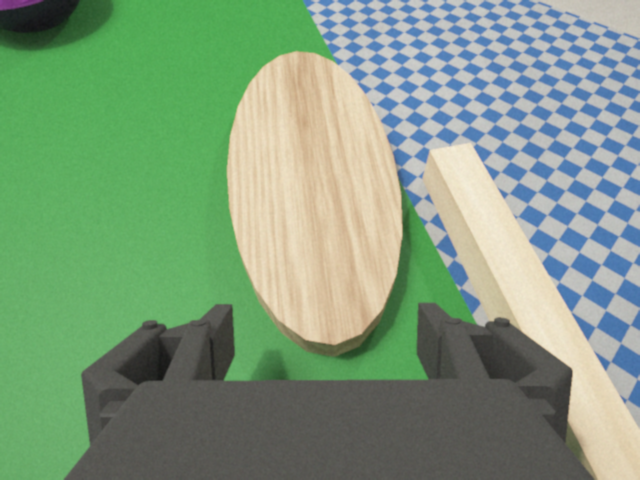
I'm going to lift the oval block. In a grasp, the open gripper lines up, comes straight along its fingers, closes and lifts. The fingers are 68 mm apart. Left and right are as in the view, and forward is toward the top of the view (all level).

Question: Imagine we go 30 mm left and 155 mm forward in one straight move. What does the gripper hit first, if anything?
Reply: Nothing

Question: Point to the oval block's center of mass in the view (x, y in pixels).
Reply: (311, 172)
